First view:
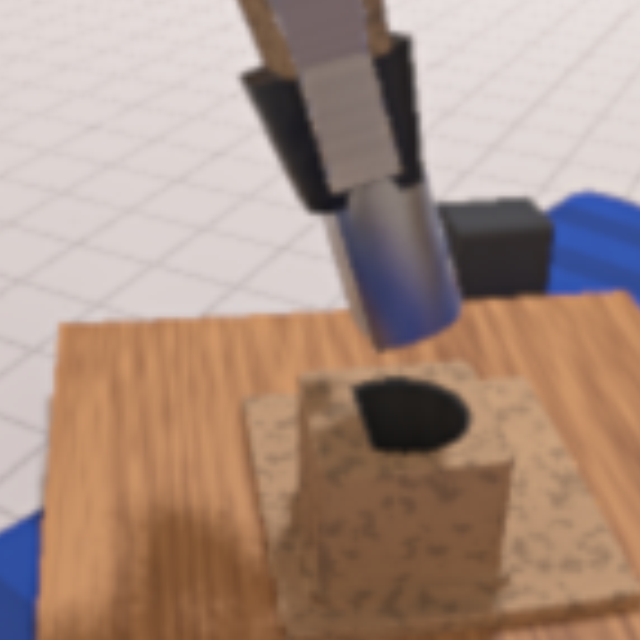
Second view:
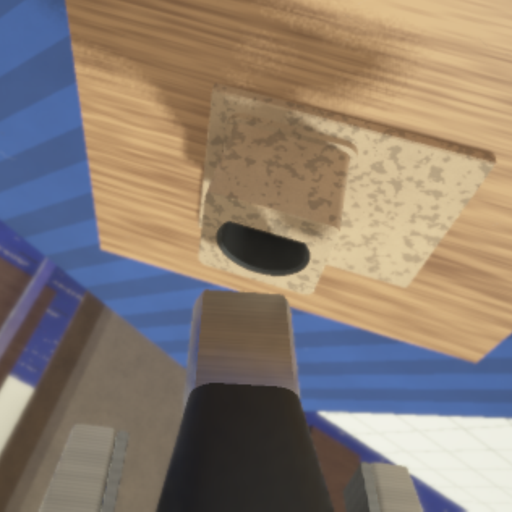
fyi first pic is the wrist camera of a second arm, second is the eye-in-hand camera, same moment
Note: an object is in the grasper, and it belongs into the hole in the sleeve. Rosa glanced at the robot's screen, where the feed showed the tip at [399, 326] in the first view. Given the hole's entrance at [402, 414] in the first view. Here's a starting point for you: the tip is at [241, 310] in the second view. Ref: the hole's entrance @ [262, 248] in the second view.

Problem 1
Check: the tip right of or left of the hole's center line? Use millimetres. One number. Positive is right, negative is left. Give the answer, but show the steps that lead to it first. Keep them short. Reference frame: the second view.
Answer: Tip at [241, 310], hole at [262, 248]
Gap along the axis ≈ 18.8 mm
Pushed straight in, it lands at [260, 244]
Its miss has a component of 3.2 px left
Scale that way ≈ 3.87 px/mm
Offset = 3.2 / 3.87 = 0.8 mm
So: -0.8
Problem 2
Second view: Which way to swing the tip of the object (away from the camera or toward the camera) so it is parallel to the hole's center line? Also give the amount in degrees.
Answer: toward, 16°
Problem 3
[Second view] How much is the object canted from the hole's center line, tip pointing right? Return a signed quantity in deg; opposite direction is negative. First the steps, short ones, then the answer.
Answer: Tip at [241, 310]
30 mm back along its center line: [241, 445]
If it were straight, that would be at [202, 456]
The difference has a component of 35.0 px right
At about 5.48 px/mm, that's 35.0 / 5.48 = 6.4 mm
Its tail end leans asin(6.4 / 30) = 12° that way, so its tip points left
So: -12
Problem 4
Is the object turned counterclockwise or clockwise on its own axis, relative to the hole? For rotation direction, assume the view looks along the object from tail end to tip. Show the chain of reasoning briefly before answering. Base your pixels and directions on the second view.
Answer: Across its tip, its midline runs from [195, 307] to [287, 313]
Matched to the hole, that would run from [196, 305] to [287, 315]
So it's rolled about 3° counterclockwise
So: counterclockwise
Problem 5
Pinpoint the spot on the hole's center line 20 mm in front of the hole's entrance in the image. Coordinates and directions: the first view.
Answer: [408, 317]
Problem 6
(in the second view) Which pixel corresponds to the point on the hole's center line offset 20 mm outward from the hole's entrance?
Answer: [243, 319]
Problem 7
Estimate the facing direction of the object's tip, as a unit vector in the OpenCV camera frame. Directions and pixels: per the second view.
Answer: [0.00, -0.48, 0.88]
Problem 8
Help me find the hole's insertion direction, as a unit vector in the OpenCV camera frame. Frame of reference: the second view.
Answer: [0.25, -0.65, 0.71]
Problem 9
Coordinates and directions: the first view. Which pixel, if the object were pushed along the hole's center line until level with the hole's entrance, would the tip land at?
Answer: [394, 417]
